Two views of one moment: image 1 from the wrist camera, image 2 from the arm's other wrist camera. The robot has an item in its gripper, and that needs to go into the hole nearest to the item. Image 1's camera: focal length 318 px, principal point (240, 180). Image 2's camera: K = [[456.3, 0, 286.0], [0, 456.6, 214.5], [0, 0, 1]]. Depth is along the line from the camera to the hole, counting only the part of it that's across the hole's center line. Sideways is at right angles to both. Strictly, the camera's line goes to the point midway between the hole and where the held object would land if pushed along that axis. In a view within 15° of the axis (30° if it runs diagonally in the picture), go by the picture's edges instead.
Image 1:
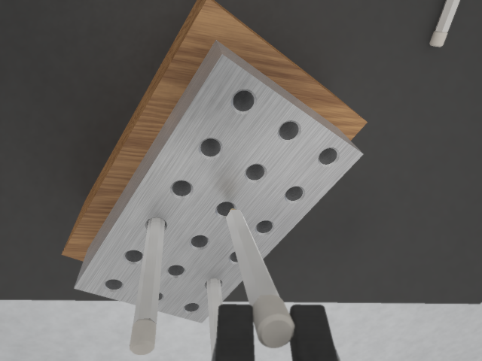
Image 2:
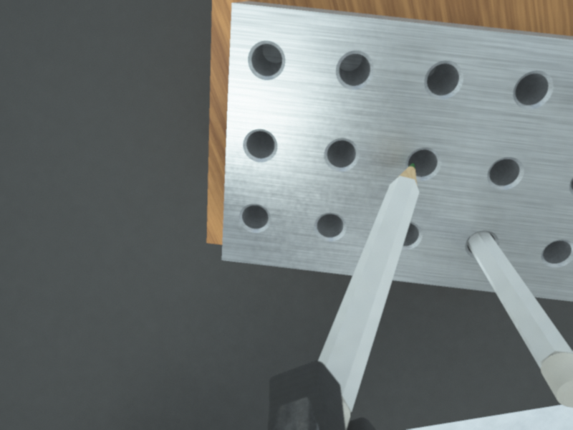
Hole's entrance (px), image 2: (423, 164)
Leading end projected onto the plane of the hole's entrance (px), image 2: (411, 161)
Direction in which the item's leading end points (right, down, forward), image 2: [0.38, -0.56, 0.73]
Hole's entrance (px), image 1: (226, 210)
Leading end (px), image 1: (231, 208)
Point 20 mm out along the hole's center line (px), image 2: (435, 185)
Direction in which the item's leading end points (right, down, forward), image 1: [-0.13, -0.20, 0.97]
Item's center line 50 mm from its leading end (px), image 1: (244, 242)

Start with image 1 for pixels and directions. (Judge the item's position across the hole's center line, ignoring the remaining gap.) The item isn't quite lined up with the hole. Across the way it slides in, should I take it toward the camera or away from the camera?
away

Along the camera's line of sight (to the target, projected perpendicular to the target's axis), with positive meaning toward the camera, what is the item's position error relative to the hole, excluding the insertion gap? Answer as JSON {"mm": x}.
{"mm": 3}
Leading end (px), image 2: (412, 164)

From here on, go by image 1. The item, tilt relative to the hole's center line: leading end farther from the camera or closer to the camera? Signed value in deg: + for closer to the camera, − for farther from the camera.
-21

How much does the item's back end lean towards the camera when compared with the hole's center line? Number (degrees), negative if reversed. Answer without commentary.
21
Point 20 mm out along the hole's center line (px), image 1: (229, 233)
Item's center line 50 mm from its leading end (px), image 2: (381, 252)
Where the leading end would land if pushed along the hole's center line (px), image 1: (231, 205)

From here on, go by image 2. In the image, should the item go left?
No
